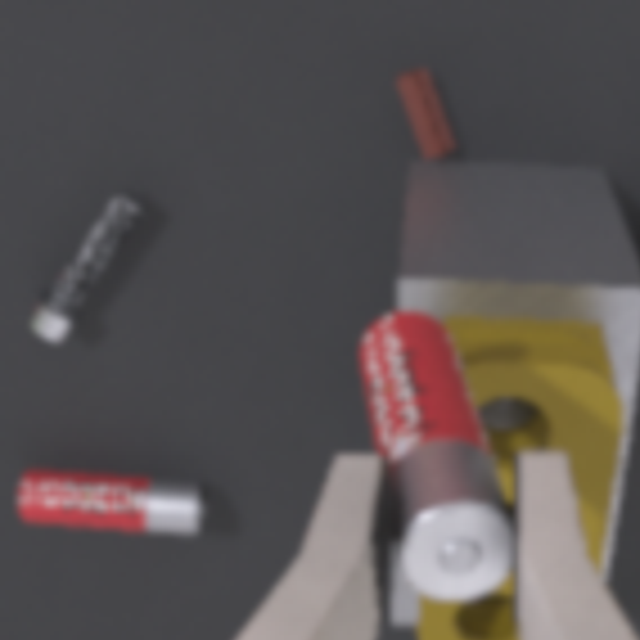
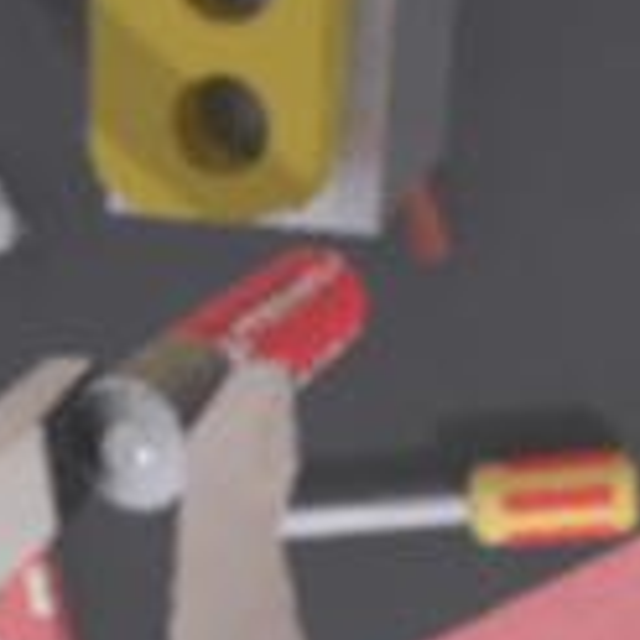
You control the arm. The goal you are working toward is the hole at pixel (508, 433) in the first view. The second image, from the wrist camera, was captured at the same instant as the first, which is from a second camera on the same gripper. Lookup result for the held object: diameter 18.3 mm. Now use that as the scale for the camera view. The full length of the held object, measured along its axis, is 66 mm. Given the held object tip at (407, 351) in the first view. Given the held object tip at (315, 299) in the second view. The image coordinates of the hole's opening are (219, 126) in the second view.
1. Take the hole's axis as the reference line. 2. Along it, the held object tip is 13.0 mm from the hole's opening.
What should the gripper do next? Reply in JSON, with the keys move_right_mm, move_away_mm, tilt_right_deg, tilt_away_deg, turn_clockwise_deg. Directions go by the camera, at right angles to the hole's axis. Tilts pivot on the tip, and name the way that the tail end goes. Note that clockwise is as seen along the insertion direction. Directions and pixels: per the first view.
{"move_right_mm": 20.6, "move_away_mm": 28.0, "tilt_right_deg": -9, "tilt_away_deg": 0, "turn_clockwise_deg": 0}
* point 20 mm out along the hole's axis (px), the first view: (512, 485)
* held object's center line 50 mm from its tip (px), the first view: (445, 497)
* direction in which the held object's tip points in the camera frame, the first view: [-0.16, -0.57, 0.81]
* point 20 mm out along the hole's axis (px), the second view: (181, 147)
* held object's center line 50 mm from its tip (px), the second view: (180, 404)
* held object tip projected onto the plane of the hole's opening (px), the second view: (332, 278)
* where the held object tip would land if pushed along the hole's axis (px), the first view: (409, 322)
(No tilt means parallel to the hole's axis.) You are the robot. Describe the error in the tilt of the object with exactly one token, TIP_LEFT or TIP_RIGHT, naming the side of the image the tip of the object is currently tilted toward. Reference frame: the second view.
TIP_RIGHT
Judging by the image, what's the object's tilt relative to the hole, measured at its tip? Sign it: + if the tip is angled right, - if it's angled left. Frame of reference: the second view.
9°
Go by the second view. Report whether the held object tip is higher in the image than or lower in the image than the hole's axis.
lower
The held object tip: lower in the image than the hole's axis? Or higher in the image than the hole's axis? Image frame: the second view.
lower
